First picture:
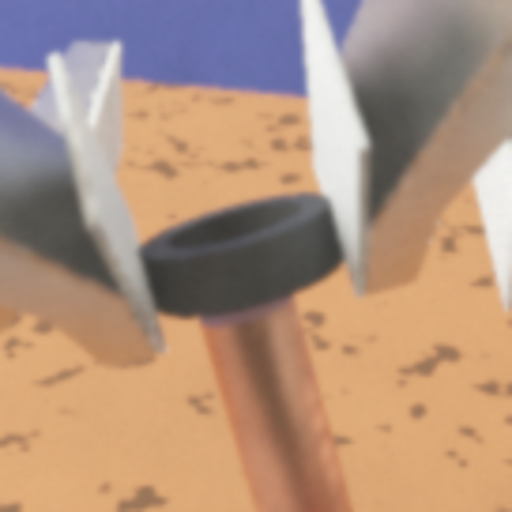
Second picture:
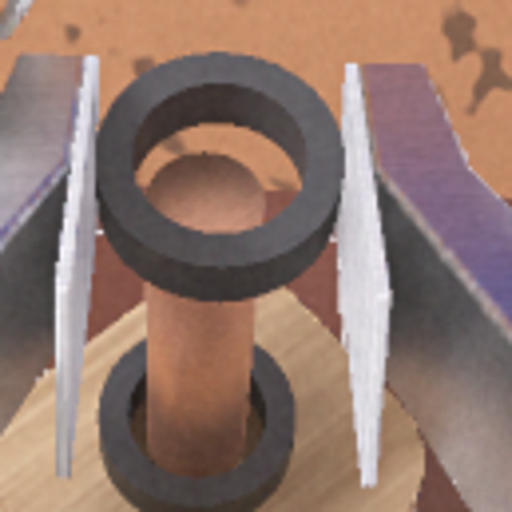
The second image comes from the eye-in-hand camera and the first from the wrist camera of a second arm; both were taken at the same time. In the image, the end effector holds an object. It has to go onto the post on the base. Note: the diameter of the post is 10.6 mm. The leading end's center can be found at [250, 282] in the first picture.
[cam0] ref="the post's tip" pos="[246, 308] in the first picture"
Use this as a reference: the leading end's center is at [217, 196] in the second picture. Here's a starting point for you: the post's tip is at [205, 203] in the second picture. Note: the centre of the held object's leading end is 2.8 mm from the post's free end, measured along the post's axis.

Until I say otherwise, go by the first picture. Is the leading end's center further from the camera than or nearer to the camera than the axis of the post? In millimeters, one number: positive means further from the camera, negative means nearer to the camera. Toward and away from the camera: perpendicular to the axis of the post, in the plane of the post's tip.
-1

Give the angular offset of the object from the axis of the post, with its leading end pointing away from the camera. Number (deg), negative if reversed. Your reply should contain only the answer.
0

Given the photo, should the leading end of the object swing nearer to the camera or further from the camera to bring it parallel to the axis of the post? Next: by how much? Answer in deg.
0°
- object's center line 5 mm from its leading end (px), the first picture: [237, 238]
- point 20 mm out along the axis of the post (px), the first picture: [196, 128]
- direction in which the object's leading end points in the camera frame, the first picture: [0.26, 0.95, 0.17]
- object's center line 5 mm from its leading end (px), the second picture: [219, 166]
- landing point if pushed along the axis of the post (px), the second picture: [217, 212]
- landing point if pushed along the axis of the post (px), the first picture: [257, 307]

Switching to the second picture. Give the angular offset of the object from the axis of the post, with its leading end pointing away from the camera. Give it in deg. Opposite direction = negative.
0

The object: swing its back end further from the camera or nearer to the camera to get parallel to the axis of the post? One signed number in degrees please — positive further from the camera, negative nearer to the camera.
0

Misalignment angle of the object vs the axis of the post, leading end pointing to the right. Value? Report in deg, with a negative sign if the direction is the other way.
0
